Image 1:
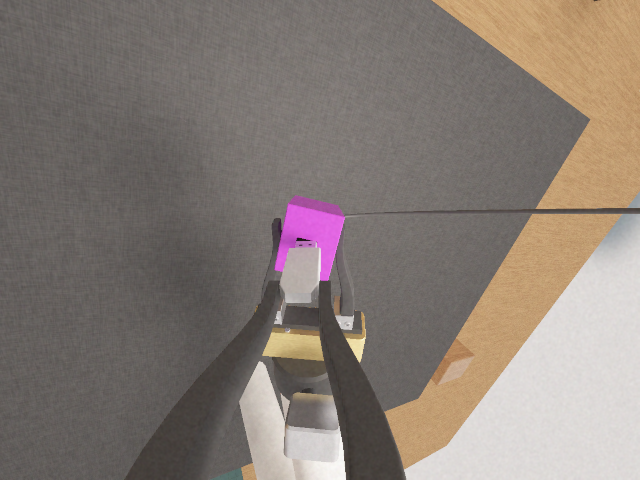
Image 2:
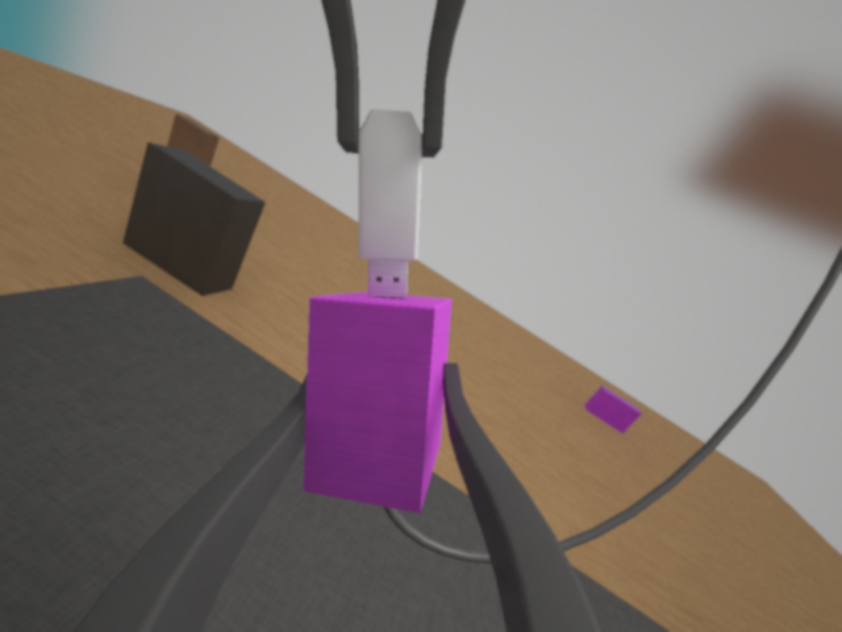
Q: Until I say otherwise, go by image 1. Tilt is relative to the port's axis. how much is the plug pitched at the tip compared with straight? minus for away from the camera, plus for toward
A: +11°

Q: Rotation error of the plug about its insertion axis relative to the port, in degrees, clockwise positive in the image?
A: -15

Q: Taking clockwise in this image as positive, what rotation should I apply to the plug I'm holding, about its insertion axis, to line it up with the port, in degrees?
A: +15°

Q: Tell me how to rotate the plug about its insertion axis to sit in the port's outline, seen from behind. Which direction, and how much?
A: Clockwise, 15 degrees
